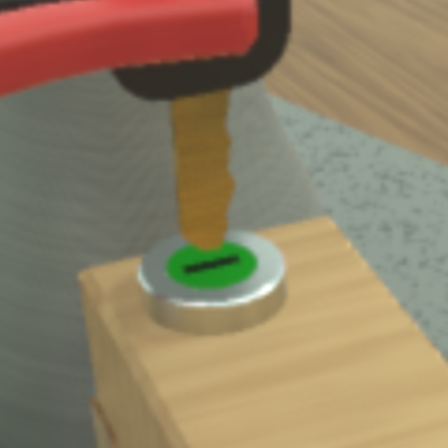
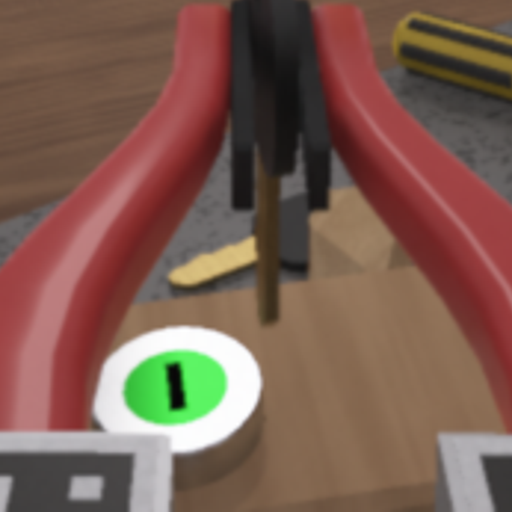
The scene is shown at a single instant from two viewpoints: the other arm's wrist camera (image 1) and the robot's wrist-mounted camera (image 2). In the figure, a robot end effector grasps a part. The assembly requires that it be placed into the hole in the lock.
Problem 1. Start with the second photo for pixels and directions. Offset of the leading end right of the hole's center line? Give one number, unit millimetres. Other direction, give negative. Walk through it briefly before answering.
Leading end at (266, 320), hole at (175, 386)
Gap along the axis ≈ 11.0 mm
Pushed straight in, it lands at (270, 392)
Its miss has a component of 94.2 px right
Scale that way ≈ 7.38 px/mm
Offset = 94.2 / 7.38 = 12.8 mm
Answer: 12.8
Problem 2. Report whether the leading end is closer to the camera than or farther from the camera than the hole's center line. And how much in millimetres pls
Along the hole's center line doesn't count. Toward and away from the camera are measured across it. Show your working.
The second photo: leading end at (266, 320), hole at (175, 386)
The first photo: leading end at (209, 245), hole at (211, 264)
Let g be the gap along the axis, d the offset away from the second photo's camera, and s the offset to the right in the second photo
s ≈ 12.8 mm
In the second photo it looks 6.3 mm out along the axis: 0.77 g + 0.64 d - 0.03 s = 6.3
In the first photo it looks 0.0 mm across the axis (right is positive): 0.98 d + 0.21 s = 0.0
Solving: g = 11.0 mm, d = -2.7 mm
Answer: 2.7 mm closer
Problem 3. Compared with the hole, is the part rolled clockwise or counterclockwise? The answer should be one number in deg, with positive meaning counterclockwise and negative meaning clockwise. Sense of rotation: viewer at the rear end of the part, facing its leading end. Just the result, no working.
1
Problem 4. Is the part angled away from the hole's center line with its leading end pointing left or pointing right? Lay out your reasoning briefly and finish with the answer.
Leading end at (266, 320)
30 mm back along its center line: (267, 111)
If it were straight, that would be at (252, 114)
The difference has a component of 15.1 px right
At about 7.78 px/mm, that's 15.1 / 7.78 = 1.9 mm
Its rear end leans asin(1.9 / 30) = 4° that way, so its leading end points left
Answer: Left
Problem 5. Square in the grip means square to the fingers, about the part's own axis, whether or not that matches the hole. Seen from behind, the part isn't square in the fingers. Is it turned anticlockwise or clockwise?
anticlockwise
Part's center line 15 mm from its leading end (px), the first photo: (204, 155)
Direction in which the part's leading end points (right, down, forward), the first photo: [-0.03, 0.70, 0.72]
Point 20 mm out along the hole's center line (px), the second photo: (165, 255)
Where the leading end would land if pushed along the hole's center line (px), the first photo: (215, 309)
